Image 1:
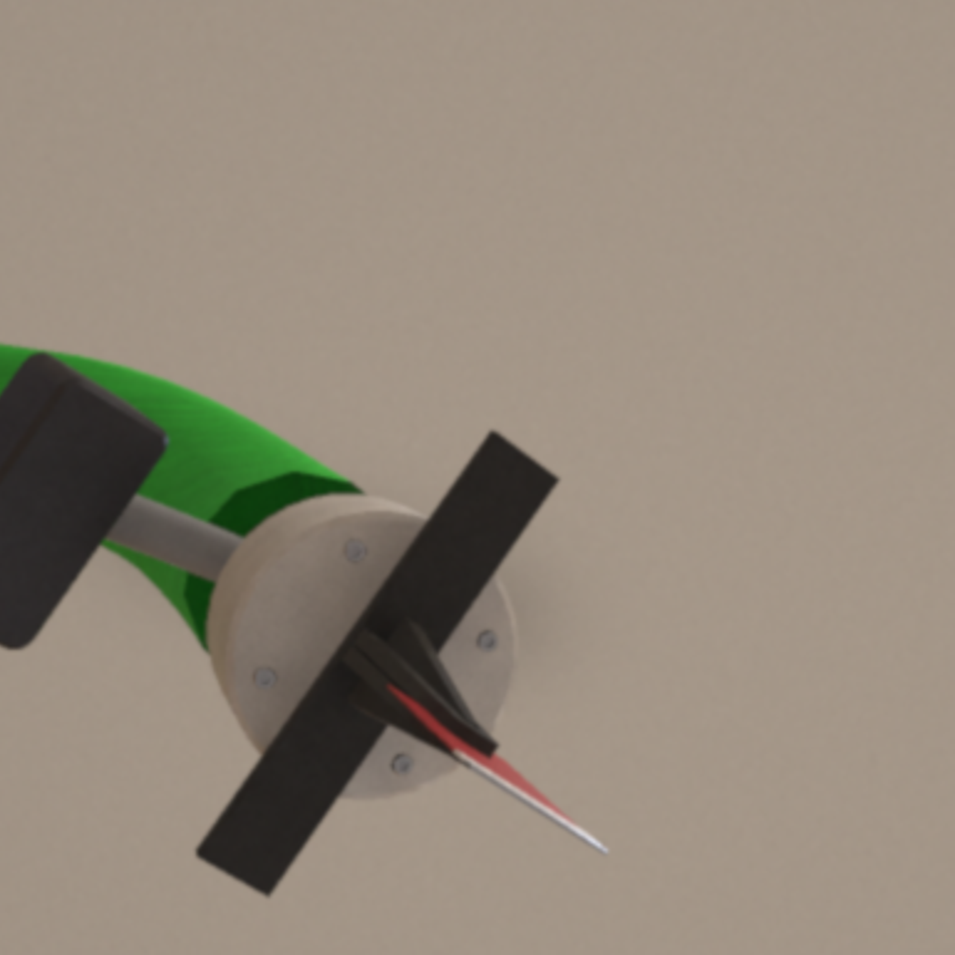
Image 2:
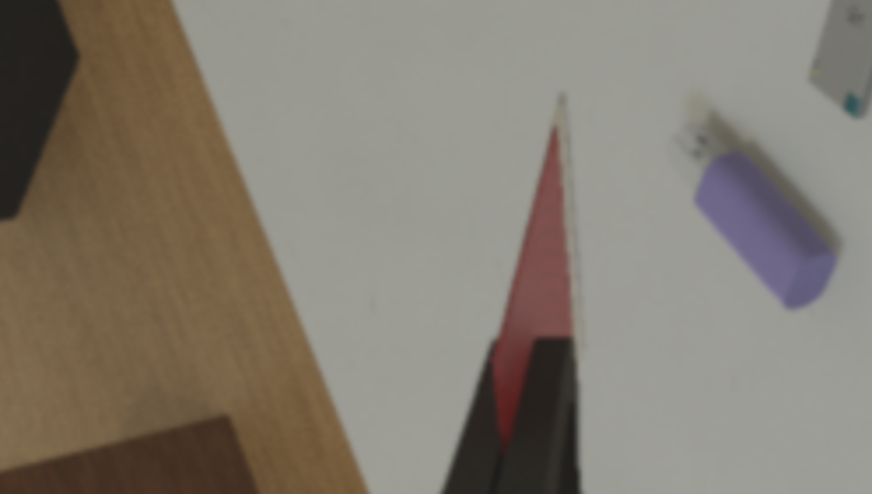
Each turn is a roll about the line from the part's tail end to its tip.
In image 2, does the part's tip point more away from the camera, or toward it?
Away
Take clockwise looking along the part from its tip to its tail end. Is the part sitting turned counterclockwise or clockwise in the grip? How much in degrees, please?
0°
